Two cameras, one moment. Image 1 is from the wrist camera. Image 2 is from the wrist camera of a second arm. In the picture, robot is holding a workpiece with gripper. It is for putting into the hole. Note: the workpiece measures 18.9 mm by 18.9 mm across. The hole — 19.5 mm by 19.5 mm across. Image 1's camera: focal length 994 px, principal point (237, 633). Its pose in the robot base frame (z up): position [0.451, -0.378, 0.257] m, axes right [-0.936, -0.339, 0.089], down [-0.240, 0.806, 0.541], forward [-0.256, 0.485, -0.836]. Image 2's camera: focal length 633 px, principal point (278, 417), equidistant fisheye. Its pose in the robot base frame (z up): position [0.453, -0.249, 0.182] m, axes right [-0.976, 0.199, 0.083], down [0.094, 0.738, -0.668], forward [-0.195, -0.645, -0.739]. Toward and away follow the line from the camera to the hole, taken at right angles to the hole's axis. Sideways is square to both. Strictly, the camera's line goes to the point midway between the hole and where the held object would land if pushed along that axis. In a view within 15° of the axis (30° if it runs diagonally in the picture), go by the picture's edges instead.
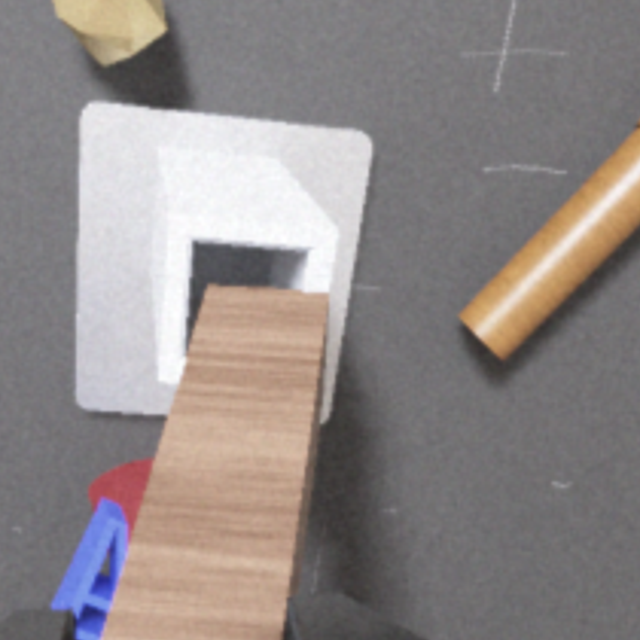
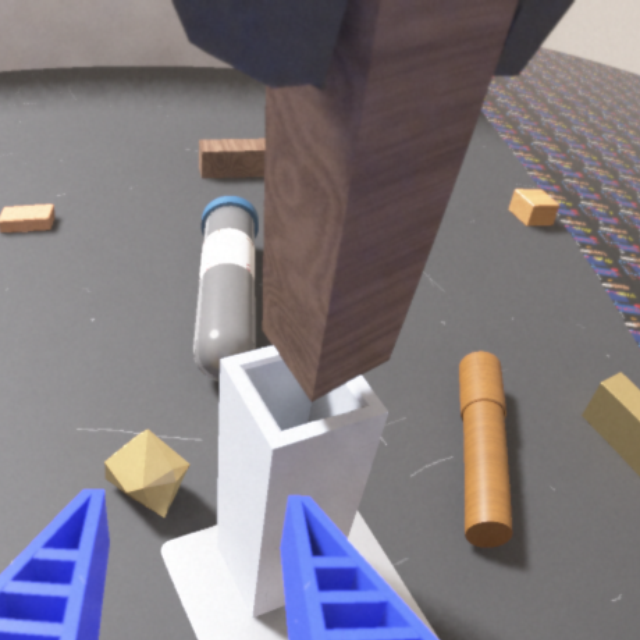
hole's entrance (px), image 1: (245, 307)
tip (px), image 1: (267, 342)
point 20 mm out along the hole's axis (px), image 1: (257, 342)
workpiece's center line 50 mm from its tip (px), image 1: (224, 555)
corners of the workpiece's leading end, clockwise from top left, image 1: (207, 285), (329, 291), (323, 396), (211, 389)
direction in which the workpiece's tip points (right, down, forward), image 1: [0.13, -0.73, 0.67]
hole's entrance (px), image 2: (303, 384)
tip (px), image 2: (325, 344)
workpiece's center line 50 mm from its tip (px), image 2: (358, 169)
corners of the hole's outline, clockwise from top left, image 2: (244, 366), (321, 346), (363, 403), (282, 428)
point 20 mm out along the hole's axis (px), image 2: (314, 313)
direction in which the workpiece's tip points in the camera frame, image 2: [-0.03, 0.39, 0.92]
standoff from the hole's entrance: 12.5 mm
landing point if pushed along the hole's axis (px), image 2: (318, 388)
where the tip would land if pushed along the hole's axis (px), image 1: (259, 321)

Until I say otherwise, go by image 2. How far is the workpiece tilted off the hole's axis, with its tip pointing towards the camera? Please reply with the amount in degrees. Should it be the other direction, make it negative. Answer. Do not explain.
-20

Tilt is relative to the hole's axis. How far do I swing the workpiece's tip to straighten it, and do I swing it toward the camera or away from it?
20°, toward the camera

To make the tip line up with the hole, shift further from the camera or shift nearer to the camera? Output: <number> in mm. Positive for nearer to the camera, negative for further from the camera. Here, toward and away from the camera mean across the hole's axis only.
-0.2

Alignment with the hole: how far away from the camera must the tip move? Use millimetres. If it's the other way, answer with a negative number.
0.2

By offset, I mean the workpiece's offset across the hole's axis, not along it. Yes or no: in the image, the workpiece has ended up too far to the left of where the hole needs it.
No

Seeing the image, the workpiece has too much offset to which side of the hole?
The right

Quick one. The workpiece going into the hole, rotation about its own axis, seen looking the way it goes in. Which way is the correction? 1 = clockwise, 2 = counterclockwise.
1
